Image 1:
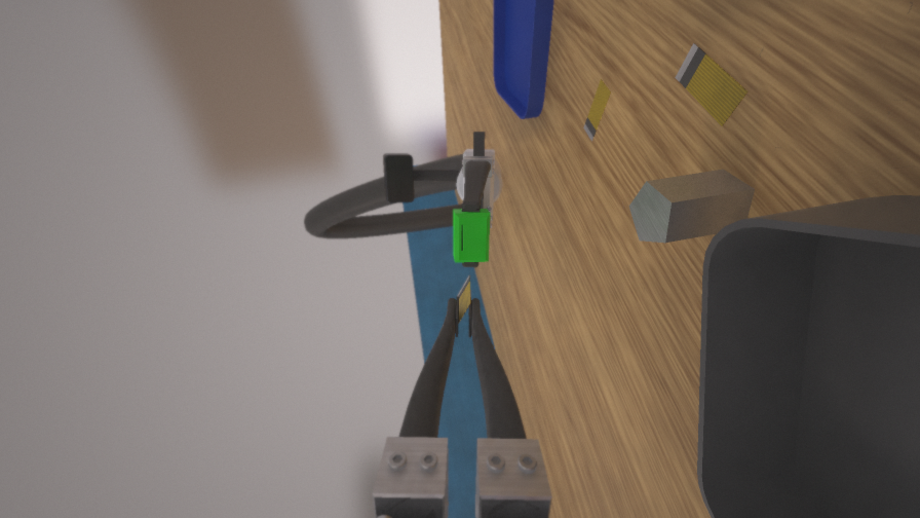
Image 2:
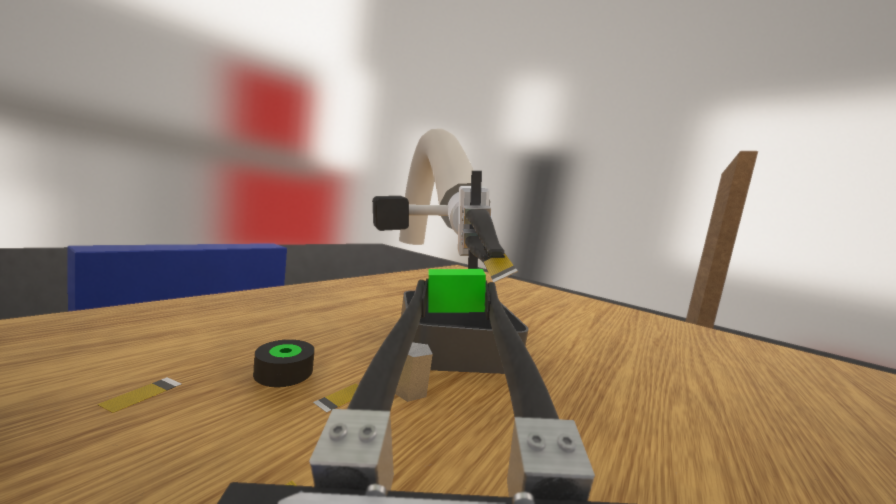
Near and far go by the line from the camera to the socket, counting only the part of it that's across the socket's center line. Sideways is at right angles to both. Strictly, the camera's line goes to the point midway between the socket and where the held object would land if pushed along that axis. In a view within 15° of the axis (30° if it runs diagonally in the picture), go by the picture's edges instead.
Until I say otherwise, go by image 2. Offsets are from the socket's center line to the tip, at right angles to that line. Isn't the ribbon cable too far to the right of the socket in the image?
Yes
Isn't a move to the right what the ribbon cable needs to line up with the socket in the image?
No
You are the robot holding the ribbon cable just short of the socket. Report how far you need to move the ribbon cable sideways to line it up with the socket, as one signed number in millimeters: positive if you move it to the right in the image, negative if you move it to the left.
-28.1 mm
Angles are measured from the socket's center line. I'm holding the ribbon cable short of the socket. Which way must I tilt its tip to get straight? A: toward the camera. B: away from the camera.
A
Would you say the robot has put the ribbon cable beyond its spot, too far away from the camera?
Yes
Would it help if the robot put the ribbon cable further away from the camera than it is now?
No
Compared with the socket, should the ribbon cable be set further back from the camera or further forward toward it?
Further forward
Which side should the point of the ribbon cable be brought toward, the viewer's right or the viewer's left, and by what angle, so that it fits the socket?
The viewer's right, 3°
